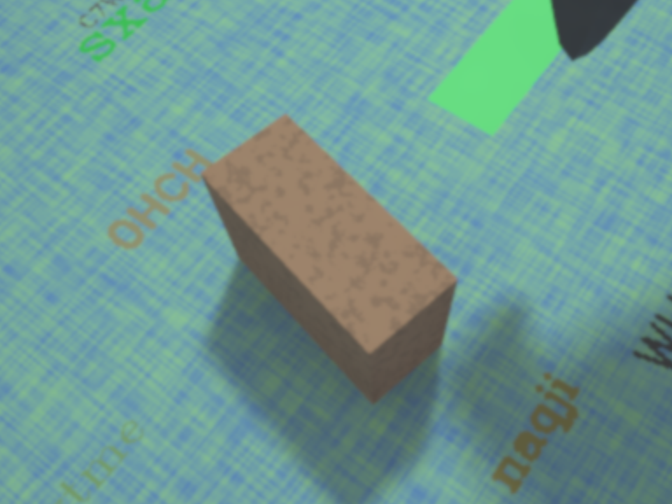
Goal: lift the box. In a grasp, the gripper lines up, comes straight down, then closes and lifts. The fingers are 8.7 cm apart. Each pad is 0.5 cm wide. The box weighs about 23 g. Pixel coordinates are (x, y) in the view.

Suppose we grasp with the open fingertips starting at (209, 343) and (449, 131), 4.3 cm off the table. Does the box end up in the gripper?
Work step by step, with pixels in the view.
Way in: clear.
The fingers overlap it by 0.5 cm from their tips.
Width at the pads: 2.9 cm
Once gripped, the pads press on it head-on.
Weight: about 23 g
Center of mass: (331, 266), 0.2 cm horizontally from the middle of where it's gripped
The pads can hold that.
Answer: Yes
